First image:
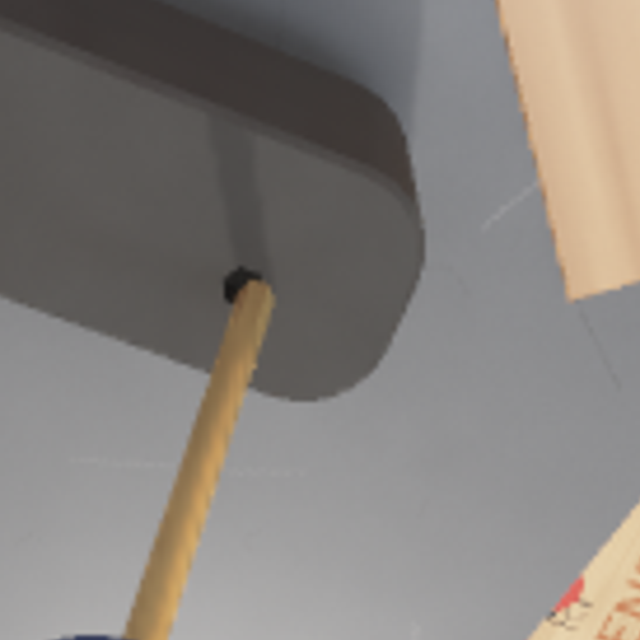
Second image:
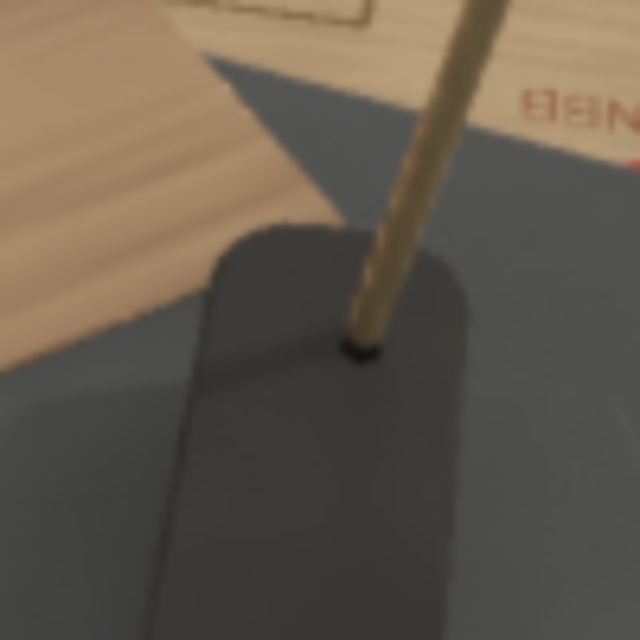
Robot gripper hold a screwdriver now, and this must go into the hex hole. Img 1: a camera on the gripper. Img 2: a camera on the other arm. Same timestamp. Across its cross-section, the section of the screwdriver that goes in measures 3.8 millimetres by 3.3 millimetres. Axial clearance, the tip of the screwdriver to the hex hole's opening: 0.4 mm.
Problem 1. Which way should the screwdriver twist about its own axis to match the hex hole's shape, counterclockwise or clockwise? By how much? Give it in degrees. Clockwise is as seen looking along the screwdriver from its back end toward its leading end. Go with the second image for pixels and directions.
Unclear from this view: somewhere between 36° clockwise and 4° clockwise. I'd look again from closer, or from another side.
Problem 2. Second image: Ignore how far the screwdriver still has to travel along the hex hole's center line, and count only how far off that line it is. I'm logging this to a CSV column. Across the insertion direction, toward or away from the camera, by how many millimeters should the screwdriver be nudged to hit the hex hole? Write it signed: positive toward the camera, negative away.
1.6
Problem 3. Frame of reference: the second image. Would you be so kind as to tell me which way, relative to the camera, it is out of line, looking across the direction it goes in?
Away from the camera
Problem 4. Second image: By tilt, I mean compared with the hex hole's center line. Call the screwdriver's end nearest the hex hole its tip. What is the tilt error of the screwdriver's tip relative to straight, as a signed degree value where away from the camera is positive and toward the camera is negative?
+8°
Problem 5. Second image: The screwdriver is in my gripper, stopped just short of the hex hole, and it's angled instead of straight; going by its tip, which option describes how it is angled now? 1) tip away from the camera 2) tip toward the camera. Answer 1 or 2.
1
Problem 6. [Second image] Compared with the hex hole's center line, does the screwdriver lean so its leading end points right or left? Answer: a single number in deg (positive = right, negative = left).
-7
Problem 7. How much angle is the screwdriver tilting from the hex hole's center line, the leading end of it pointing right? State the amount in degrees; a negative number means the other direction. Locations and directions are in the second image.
-7
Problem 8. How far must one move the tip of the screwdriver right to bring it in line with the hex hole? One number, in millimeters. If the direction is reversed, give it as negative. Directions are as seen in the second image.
0.0
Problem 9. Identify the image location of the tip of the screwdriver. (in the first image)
(257, 295)
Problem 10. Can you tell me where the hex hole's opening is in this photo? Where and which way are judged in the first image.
(243, 287)
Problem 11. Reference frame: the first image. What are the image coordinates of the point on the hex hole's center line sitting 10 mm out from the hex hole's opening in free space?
(244, 328)
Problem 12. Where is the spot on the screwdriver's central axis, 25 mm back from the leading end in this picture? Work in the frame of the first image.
(218, 415)
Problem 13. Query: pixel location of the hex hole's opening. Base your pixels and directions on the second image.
(360, 347)
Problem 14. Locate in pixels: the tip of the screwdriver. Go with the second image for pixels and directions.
(362, 333)
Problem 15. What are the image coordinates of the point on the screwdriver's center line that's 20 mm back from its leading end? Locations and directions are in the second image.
(404, 222)
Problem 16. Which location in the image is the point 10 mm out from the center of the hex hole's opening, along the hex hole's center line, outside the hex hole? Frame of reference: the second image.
(369, 281)
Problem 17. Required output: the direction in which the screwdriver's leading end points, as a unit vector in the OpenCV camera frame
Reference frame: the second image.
[-0.10, 0.63, 0.77]
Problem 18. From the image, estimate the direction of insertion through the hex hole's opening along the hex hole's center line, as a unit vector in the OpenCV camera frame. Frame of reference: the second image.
[-0.01, 0.75, 0.66]
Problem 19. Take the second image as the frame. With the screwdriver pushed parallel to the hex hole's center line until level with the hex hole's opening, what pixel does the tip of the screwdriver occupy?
(362, 335)
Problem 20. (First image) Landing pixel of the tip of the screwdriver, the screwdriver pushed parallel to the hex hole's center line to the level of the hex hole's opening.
(257, 293)
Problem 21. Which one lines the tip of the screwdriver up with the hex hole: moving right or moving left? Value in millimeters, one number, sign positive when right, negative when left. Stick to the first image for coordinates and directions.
-1.4
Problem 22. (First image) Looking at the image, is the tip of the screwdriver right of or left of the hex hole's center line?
right
